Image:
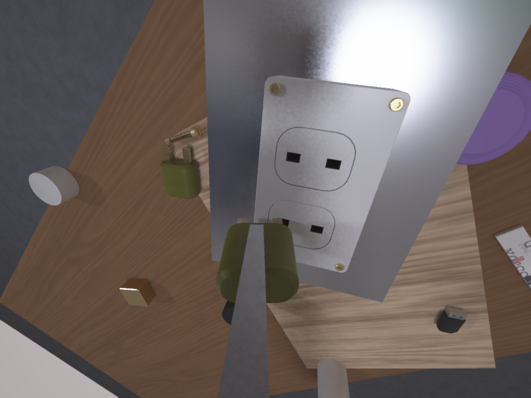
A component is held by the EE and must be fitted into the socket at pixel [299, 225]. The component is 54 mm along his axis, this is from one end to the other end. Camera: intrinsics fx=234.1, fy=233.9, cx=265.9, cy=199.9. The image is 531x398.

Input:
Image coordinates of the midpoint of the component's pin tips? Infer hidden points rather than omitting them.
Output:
(260,220)
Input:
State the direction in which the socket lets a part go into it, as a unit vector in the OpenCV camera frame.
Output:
[0.23, -0.47, 0.85]
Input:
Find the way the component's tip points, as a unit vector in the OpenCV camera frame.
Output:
[0.00, -0.51, 0.86]
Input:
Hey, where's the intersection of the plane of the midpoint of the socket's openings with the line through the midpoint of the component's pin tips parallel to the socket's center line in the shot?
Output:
(261,217)
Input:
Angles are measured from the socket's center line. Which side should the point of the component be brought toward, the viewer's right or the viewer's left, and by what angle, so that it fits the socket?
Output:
The viewer's right, 13°
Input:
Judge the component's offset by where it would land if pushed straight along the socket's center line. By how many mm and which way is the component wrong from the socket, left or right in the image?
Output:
25 mm left
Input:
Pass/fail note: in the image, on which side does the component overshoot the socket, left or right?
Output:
Left
